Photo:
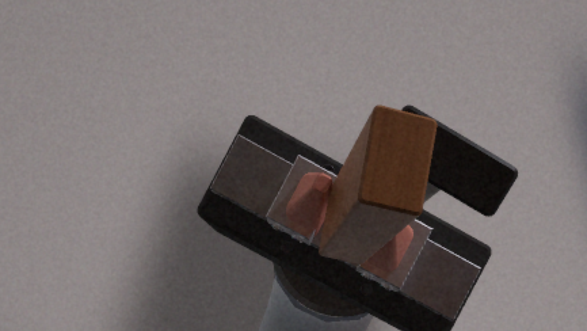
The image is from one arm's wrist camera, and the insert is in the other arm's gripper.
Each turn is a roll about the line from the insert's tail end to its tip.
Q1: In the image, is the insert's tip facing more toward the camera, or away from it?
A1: Toward
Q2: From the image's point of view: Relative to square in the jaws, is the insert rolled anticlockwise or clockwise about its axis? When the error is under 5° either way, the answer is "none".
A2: Anticlockwise
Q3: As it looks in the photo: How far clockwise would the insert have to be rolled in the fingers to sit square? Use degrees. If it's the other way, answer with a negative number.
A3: 17
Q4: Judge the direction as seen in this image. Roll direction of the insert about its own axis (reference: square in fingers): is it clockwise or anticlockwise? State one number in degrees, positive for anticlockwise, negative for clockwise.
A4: 17
